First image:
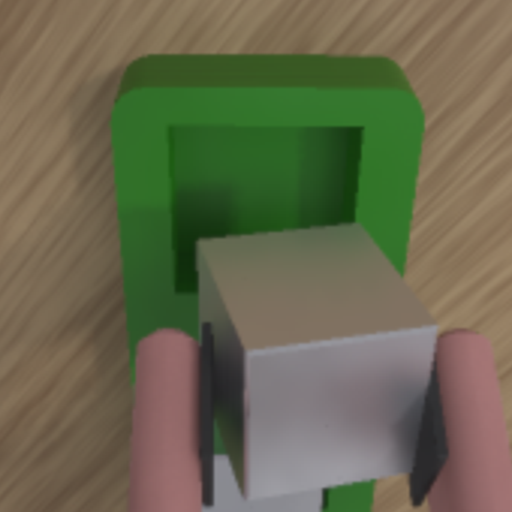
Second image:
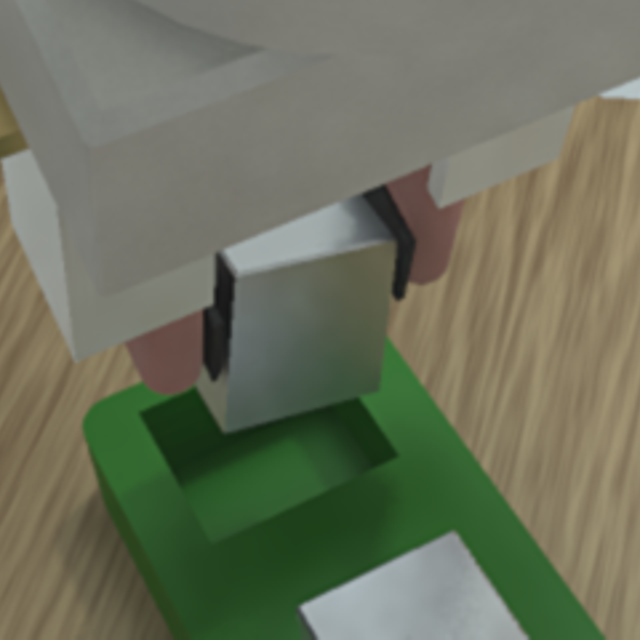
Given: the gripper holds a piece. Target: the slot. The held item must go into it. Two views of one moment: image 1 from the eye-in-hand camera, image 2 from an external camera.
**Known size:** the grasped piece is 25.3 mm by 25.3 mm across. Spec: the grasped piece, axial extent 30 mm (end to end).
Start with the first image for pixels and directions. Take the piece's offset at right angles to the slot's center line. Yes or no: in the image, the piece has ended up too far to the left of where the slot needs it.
No

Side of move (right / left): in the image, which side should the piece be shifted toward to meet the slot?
Left

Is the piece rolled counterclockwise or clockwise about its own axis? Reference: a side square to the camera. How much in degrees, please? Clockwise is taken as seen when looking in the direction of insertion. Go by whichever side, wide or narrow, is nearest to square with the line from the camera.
Clockwise, 25°

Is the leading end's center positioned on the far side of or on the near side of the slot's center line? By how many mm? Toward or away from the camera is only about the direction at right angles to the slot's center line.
Far side, 5 mm

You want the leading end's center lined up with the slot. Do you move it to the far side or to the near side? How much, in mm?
Near side, 5 mm
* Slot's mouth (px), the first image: (263,215)
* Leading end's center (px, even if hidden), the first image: (276,301)
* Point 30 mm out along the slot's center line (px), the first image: (270,307)
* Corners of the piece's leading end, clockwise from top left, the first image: (200,241), (354,224), (342,353), (202,372)
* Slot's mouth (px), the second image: (267,434)
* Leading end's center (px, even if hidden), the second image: (269,362)
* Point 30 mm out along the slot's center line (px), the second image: (238,302)
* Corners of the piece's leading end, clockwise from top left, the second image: (166,333), (309,299), (374,392), (226,432)
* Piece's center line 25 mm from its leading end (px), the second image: (280,233)
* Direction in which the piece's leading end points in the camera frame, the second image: [-0.15, 0.85, 0.50]
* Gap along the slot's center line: 20 mm
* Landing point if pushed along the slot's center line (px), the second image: (287,450)
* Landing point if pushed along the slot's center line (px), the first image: (270,241)
